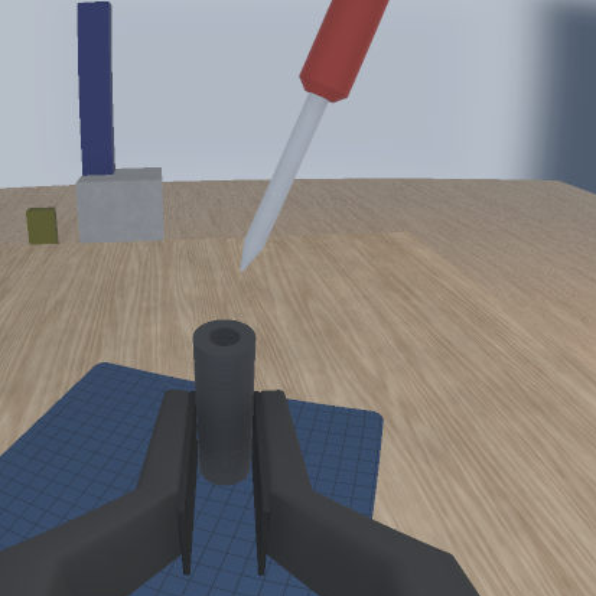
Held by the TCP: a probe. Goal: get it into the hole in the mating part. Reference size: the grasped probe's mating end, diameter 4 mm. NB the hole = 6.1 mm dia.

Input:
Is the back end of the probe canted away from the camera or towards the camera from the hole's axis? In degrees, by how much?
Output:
Away, 8 degrees
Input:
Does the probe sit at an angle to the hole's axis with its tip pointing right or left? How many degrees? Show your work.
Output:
Tip at (241, 271)
50 mm back along its center line: (346, 32)
If it were straight, that would be at (243, 5)
The difference has a component of 107.8 px right
At about 5.64 px/mm, that's 107.8 / 5.64 = 19.1 mm
Its back end leans asin(19.1 / 50) = 22° that way, so its tip points left
Final answer: Left, 22 degrees
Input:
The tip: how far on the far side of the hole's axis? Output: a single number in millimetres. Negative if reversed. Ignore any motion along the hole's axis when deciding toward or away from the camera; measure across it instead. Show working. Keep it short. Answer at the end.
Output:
Tip at (241, 271), hole at (224, 336)
Gap along the axis ≈ 9.3 mm
Pushed straight in, it lands at (240, 310)
Its miss has a component of 26.2 px away from the camera
Scale that way ≈ 2.83 px/mm
Offset = 26.2 / 2.83 = 9.3 mm
Final answer: 9.3
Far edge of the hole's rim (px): (224, 327)
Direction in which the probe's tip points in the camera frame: [-0.38, 0.89, 0.25]
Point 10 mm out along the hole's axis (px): (224, 291)
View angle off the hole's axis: 54 degrees
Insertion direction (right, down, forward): [0.00, 0.92, 0.40]
